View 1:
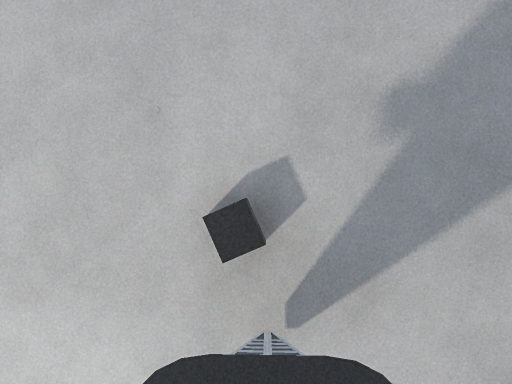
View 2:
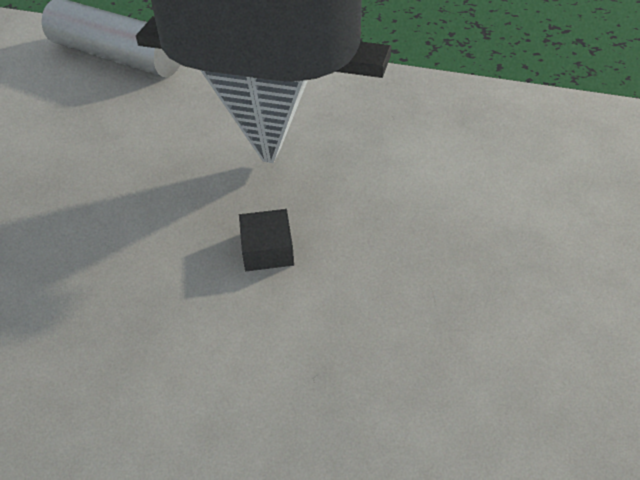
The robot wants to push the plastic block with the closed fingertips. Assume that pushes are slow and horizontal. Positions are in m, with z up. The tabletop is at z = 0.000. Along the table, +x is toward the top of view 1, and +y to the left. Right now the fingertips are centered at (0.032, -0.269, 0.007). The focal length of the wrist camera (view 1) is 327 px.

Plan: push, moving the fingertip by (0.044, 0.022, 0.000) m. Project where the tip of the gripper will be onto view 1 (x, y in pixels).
(222, 252)

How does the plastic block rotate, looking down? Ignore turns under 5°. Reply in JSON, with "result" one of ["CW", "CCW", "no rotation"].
{"result": "CW"}
